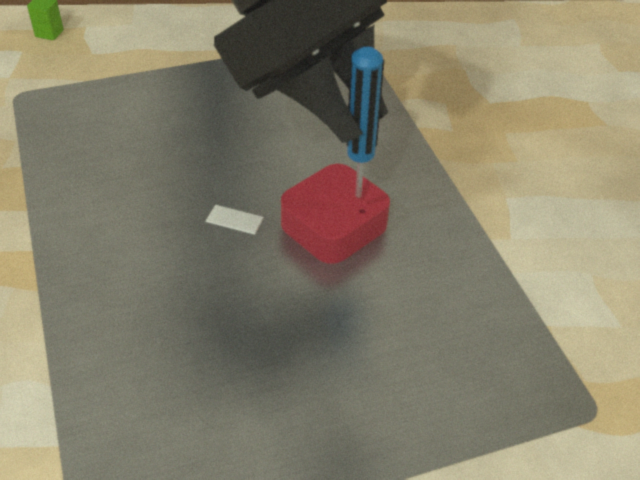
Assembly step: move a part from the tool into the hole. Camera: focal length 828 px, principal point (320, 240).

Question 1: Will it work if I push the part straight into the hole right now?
No. Tilt the part's tail end 5 degrees further from the camera, pivoting on its lower end. Twist it 8 degrees clockwise, as seen from its tail end. Shift the part 3.2 mm to the right and 3.0 mm nearer to the camera. Then slide it straight in.
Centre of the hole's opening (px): (362, 211)
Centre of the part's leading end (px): (358, 195)
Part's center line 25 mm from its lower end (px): (360, 167)
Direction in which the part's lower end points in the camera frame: [-0.01, 0.62, 0.79]
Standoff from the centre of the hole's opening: 9.8 mm
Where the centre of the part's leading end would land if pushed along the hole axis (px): (357, 207)
